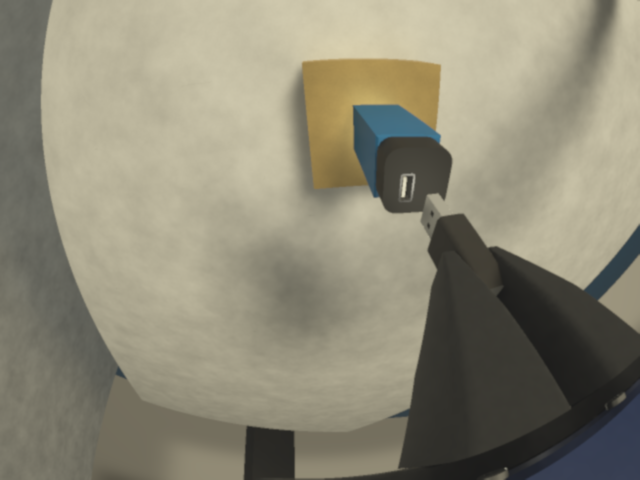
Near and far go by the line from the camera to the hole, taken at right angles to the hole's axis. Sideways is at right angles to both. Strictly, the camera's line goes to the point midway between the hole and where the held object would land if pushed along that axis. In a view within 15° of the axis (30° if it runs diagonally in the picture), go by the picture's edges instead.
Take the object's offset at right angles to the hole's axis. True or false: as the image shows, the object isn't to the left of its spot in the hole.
True

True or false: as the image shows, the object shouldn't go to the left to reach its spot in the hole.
False

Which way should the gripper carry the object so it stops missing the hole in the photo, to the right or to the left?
It should carry it to the left.

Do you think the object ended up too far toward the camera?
Yes

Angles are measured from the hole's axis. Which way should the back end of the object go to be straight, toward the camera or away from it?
Toward the camera, by 9.3°.

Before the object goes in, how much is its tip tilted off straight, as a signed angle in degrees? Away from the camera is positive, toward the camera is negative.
-9.3°
